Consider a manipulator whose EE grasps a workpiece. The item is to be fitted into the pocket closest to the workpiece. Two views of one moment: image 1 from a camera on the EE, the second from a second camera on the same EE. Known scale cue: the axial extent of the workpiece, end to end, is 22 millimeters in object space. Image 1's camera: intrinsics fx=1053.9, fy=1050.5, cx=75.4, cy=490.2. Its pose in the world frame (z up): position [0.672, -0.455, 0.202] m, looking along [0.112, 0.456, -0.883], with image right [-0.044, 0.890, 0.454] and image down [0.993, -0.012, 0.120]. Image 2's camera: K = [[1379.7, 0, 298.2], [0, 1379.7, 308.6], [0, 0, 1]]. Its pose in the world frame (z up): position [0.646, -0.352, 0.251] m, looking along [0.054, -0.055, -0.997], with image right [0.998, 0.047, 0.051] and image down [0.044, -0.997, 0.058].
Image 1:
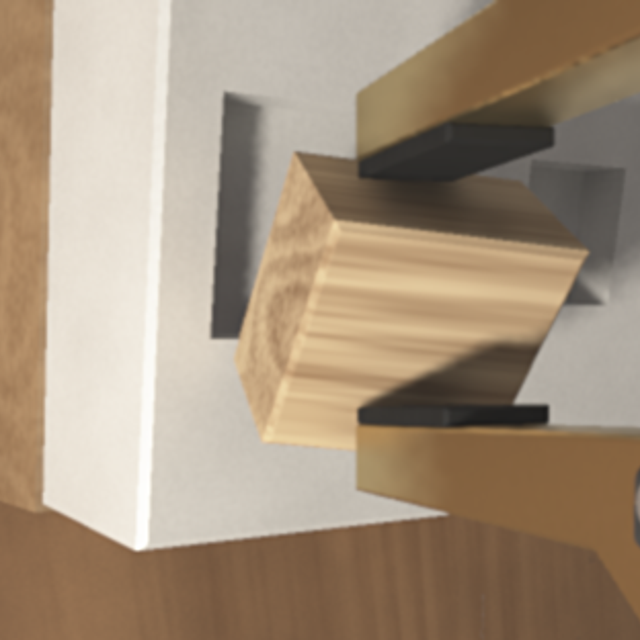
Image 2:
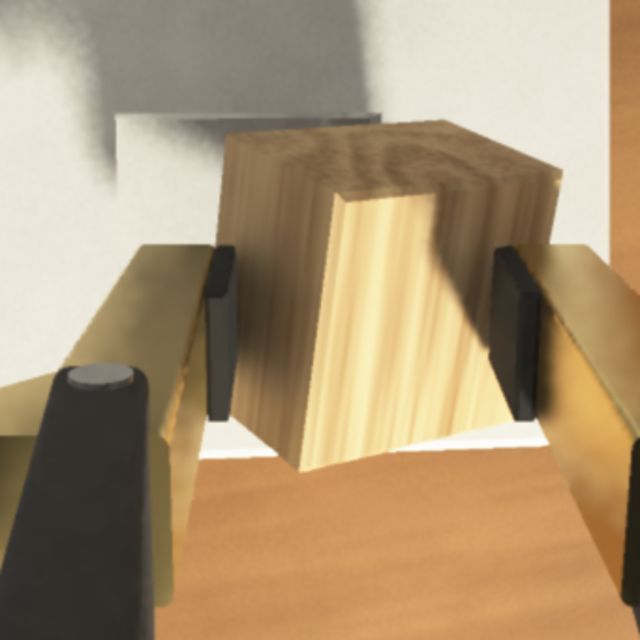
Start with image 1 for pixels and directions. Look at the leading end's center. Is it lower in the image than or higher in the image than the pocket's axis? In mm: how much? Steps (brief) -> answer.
Leading end at (368, 271), pocket at (311, 223)
Gap along the axis ≈ 13.2 mm
Pushed straight in, it lands at (306, 269)
Its miss has a component of 46.3 px down in the image
Scale that way ≈ 6.99 px/mm
Offset = 46.3 / 6.99 = 6.6 mm
Answer: Lower, 6.6 mm

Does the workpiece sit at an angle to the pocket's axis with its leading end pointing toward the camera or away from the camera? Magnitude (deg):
Away, 23°

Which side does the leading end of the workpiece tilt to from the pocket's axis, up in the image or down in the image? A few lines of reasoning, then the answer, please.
Leading end at (368, 271)
20 mm back along its center line: (413, 348)
If it were straight, that would be at (483, 275)
The difference has a component of 73.1 px down in the image
At about 8.38 px/mm, that's 73.1 / 8.38 = 8.7 mm
Its rear end leans asin(8.7 / 20) = 26° that way, so its leading end points up in the image
Answer: Up
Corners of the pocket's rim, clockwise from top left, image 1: (223, 91), (408, 112), (388, 337), (209, 339)
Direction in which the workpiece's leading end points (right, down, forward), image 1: [-0.06, -0.63, 0.77]
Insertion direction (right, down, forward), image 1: [-0.45, -0.21, 0.87]
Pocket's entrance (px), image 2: (252, 247)
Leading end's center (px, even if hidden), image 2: (320, 250)
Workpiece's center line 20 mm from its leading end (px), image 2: (428, 314)
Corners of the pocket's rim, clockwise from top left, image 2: (115, 113), (381, 112), (384, 375), (122, 383)
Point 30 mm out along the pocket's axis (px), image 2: (283, 250)
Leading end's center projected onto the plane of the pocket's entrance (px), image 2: (304, 249)

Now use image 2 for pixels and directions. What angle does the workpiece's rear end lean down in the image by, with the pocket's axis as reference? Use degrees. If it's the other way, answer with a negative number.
19

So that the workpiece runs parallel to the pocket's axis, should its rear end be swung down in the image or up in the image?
Up

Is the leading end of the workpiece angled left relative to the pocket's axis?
Yes

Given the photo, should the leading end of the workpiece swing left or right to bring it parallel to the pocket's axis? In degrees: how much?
Right, 27°
